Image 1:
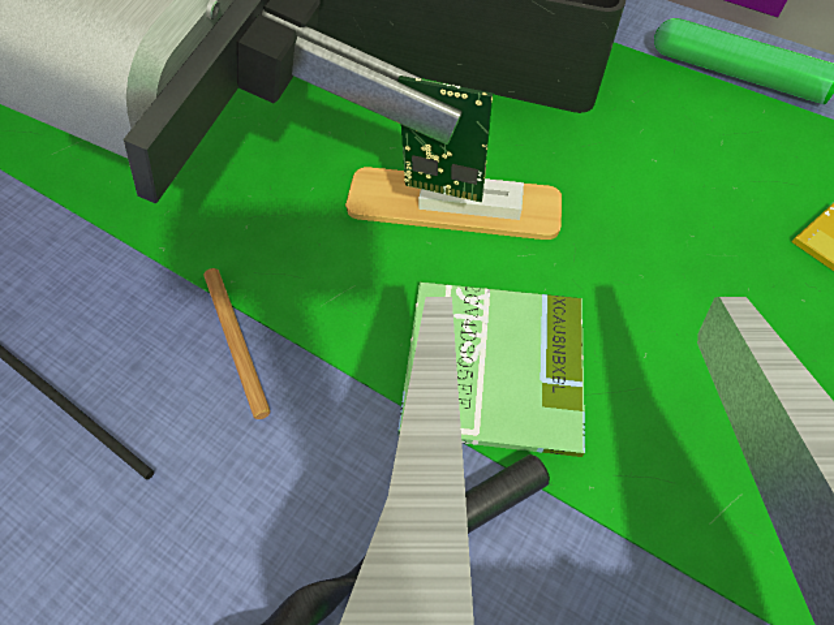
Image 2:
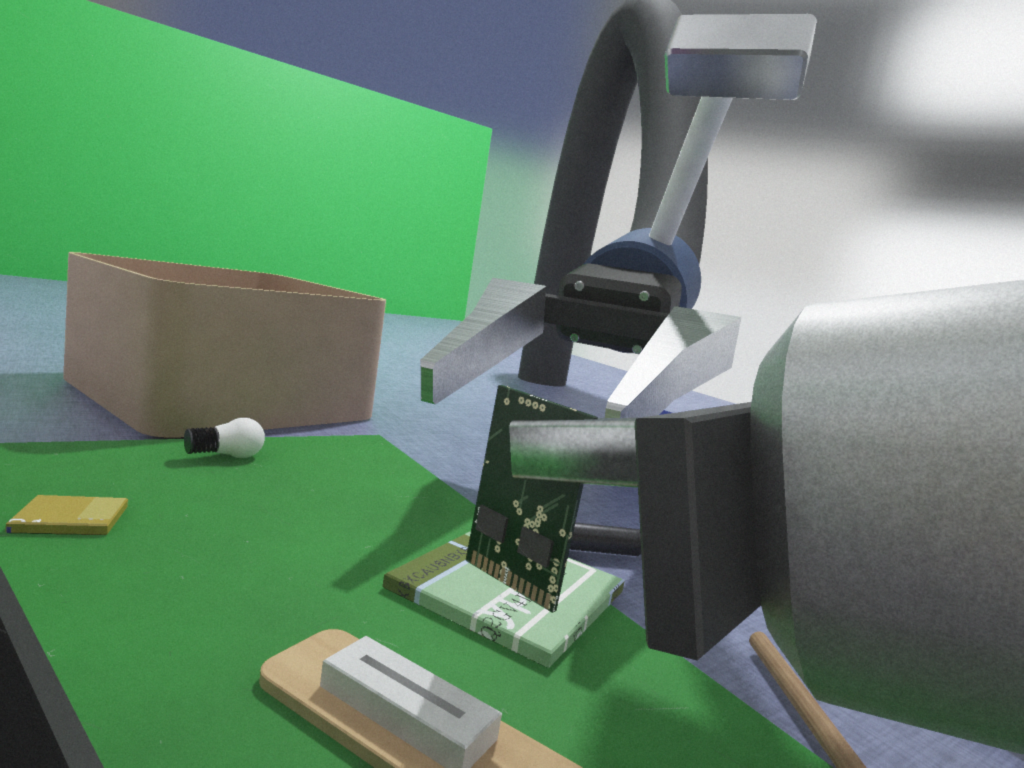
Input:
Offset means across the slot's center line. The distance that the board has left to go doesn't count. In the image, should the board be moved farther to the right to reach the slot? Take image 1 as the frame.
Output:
Yes
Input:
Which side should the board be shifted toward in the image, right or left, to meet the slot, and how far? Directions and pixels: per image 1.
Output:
Right, 10.6 mm
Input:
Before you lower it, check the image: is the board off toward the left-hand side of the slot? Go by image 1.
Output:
Yes
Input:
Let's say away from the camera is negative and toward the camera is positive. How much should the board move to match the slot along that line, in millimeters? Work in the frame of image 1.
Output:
-21.1 mm
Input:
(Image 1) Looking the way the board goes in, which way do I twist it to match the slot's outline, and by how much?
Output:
Counterclockwise, 10°
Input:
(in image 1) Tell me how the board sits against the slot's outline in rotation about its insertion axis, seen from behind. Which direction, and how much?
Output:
Clockwise, 10 degrees
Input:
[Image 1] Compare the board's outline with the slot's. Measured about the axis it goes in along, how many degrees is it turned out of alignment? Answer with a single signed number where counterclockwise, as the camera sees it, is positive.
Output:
-10 degrees
